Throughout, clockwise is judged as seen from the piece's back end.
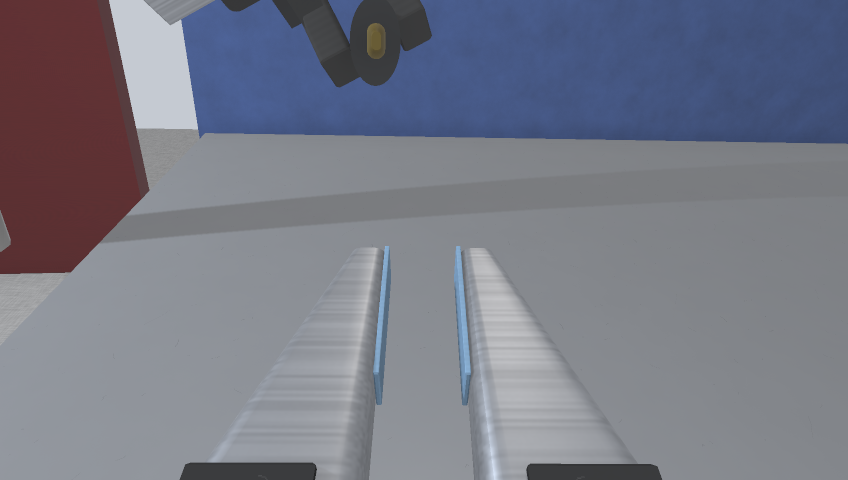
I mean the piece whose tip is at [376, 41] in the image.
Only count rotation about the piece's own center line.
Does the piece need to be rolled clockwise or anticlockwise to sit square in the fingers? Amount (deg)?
clockwise, 29 degrees
